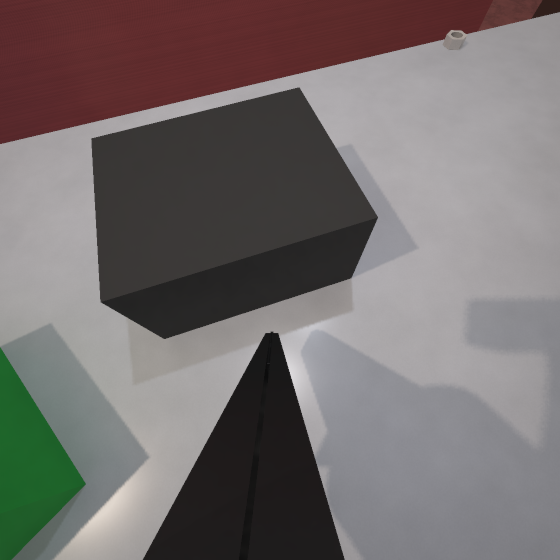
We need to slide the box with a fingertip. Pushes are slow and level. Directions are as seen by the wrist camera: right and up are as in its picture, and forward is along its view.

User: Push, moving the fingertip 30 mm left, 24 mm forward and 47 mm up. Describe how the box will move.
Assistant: It slides, and turns clockwise by about 5° (seen from above).

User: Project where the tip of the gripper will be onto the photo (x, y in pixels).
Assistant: (226, 260)

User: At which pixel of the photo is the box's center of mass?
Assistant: (231, 213)

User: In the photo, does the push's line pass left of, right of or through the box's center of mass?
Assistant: Left of it

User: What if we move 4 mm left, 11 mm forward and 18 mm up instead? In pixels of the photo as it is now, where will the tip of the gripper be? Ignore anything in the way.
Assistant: (266, 309)

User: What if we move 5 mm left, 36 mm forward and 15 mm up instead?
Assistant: (266, 310)
